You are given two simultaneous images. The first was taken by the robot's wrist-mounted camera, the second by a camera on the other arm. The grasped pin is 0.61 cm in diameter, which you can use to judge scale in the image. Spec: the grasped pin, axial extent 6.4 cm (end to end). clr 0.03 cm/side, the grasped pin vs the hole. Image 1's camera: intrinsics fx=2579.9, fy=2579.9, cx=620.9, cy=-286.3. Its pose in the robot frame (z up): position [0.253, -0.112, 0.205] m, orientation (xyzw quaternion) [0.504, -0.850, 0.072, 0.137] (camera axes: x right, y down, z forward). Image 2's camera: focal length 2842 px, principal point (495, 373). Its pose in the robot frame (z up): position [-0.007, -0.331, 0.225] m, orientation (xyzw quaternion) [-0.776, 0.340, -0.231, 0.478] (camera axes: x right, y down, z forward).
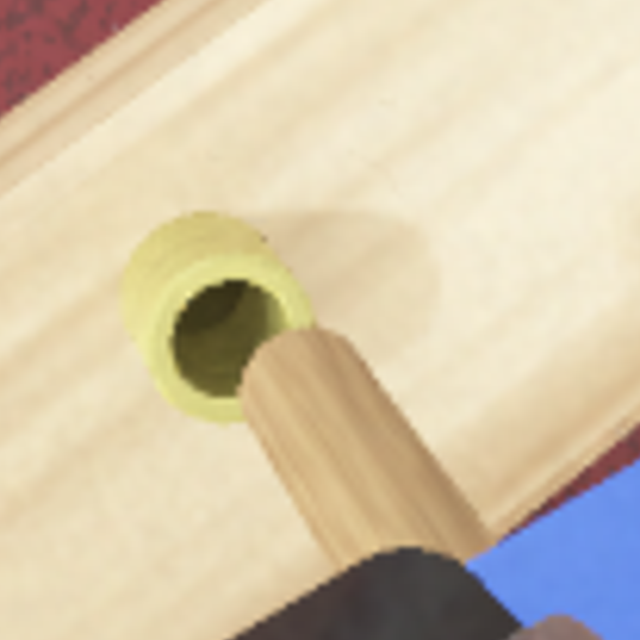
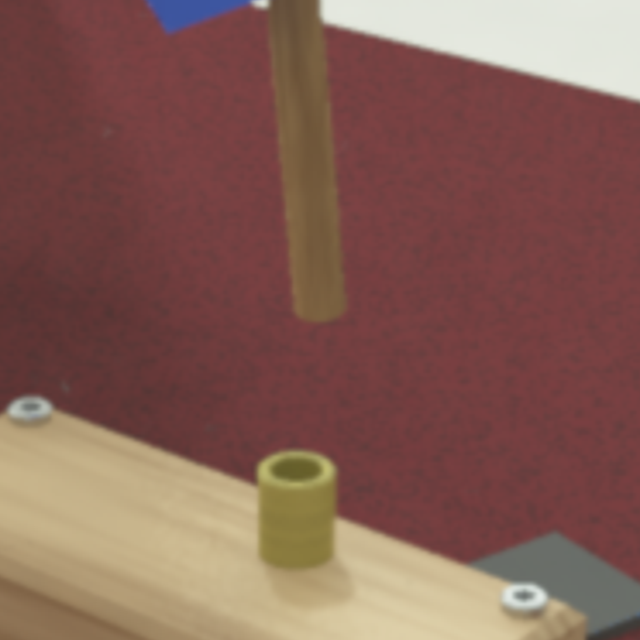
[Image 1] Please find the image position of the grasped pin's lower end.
(303, 388)
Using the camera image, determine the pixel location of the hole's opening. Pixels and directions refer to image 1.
(232, 340)
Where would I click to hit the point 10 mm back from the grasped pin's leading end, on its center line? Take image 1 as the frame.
(356, 469)
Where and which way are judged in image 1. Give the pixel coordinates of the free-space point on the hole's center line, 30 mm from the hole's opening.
(342, 508)
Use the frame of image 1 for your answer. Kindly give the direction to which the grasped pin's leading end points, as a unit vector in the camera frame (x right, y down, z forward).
[-0.35, -0.11, 0.93]
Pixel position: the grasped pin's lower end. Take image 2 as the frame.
(320, 309)
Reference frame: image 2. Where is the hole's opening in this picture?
(296, 468)
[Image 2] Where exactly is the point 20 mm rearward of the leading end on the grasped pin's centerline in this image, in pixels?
(307, 158)
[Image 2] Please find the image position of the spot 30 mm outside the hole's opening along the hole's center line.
(296, 243)
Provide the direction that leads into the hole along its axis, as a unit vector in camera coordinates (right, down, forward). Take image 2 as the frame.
[-0.03, 0.90, 0.44]
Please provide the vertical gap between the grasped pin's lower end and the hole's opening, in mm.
21.0
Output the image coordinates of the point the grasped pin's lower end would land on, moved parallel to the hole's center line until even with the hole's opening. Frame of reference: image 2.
(319, 465)
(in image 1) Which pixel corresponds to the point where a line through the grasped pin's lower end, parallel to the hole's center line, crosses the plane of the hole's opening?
(231, 287)
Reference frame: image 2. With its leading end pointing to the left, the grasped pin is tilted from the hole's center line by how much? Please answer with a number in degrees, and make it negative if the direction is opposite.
-5
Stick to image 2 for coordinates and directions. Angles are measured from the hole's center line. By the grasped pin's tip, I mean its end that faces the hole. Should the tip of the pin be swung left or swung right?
It should be swung left.
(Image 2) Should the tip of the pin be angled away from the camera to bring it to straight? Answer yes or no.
no
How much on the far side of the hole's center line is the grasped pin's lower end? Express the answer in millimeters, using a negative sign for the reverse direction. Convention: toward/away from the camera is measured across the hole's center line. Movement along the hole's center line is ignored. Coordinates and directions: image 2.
0.9
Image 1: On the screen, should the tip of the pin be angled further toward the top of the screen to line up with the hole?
No
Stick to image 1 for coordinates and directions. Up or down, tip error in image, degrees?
Up 6°
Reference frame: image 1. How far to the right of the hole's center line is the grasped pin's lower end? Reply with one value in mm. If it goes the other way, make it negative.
-0.1
